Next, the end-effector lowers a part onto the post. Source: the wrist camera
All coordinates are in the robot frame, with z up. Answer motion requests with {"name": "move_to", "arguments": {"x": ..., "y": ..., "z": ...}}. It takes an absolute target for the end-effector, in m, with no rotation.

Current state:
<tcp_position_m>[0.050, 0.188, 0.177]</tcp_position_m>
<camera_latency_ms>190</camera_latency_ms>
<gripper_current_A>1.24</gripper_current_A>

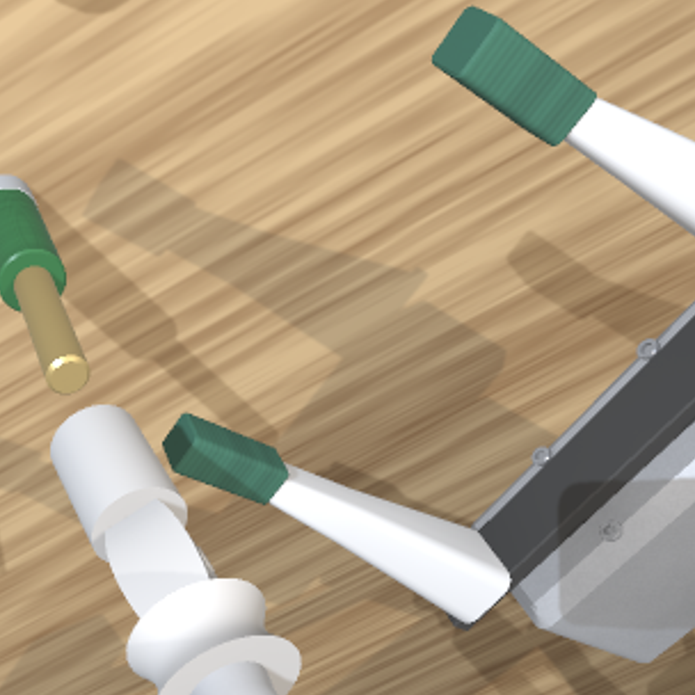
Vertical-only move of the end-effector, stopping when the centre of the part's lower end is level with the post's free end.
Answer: {"name": "move_to", "arguments": {"x": 0.050, "y": 0.188, "z": 0.158}}

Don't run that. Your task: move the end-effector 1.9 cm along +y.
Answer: {"name": "move_to", "arguments": {"x": 0.050, "y": 0.207, "z": 0.177}}
